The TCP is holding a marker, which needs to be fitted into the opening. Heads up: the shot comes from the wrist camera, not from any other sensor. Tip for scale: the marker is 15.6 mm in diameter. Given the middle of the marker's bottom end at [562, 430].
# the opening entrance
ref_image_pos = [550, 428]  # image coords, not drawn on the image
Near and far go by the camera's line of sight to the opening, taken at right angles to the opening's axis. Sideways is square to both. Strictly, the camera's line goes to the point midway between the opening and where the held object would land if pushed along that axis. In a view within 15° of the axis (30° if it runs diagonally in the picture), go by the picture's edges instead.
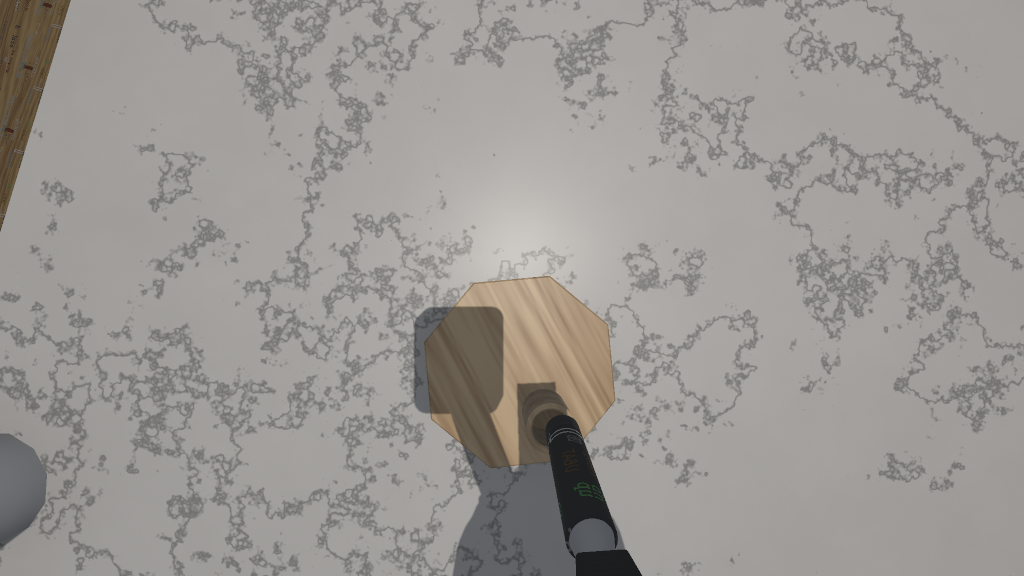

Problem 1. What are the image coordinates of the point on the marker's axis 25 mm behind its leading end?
[569, 457]
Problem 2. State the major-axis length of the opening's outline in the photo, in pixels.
37
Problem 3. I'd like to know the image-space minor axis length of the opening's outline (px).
37
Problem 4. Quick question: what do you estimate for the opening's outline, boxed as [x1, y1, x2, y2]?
[532, 410, 569, 447]
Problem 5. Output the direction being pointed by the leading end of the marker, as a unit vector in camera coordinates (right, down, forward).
[-0.01, -0.13, 0.99]
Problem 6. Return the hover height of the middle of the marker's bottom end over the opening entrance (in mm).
4.5
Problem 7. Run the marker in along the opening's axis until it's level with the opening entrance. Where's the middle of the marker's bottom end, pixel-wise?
[560, 427]
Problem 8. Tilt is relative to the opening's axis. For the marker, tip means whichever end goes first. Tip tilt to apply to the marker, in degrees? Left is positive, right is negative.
+4°
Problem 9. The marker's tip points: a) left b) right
b
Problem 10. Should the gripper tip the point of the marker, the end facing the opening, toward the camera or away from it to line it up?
Away from it
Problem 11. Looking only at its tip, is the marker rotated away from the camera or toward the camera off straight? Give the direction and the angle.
Toward the camera, 7°
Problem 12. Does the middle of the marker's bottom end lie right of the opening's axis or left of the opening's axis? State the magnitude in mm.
4.4 mm right
